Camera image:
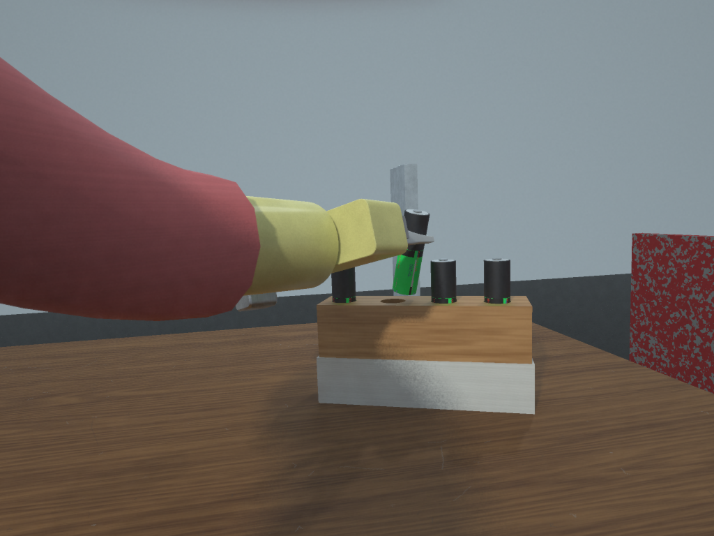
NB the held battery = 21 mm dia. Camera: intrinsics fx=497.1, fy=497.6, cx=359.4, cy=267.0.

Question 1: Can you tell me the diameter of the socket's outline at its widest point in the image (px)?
25 px

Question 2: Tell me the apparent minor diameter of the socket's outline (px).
5 px

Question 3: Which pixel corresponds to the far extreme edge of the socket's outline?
[393, 298]

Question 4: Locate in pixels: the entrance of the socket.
[392, 300]

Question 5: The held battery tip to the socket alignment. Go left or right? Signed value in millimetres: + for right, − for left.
-10.0

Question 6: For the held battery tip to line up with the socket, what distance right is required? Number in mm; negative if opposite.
-10.0

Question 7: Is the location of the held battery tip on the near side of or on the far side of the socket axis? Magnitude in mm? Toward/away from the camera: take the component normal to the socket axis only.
Unclear from this view: probably between 6.0 mm to the near side and 14.0 mm to the far side. A closer look or another angle would help.

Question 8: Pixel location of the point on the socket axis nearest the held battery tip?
[392, 291]

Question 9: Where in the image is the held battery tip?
[404, 290]

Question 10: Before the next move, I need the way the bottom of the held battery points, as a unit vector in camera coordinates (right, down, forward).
[-0.13, 0.94, 0.31]

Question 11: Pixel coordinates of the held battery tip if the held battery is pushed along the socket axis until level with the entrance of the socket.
[404, 299]

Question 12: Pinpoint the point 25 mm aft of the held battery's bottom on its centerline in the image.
[408, 263]

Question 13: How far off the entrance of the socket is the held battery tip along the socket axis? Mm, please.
7.9 mm

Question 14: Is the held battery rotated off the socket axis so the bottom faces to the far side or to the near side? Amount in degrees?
Far side, 11°

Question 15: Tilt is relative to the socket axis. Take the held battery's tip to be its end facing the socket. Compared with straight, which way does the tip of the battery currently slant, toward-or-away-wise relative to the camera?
Away from the camera

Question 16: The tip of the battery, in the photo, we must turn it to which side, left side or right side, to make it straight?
right
